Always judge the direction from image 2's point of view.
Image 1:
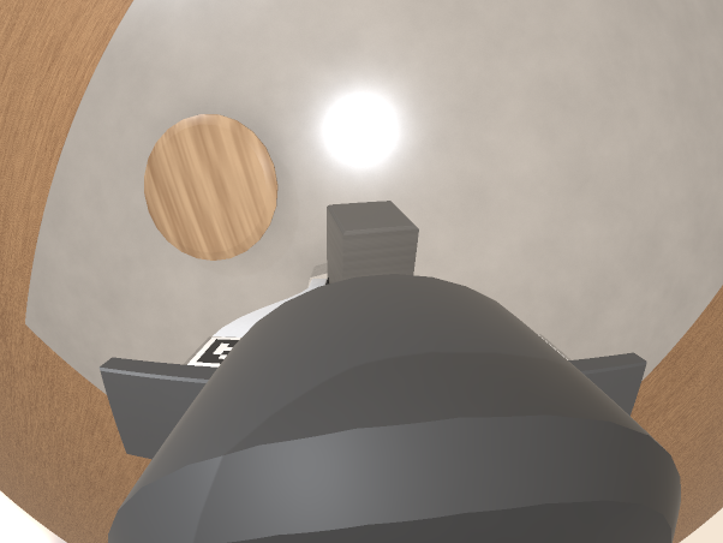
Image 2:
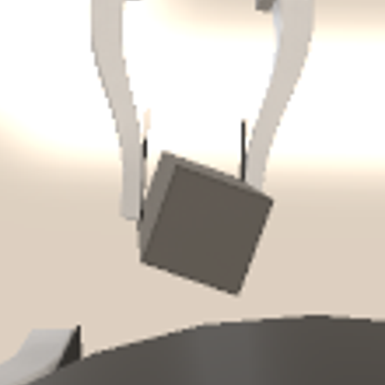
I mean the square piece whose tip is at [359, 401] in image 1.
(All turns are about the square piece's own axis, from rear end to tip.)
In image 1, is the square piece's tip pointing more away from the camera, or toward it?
away
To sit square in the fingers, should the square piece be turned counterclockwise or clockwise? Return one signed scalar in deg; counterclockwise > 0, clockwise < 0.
15
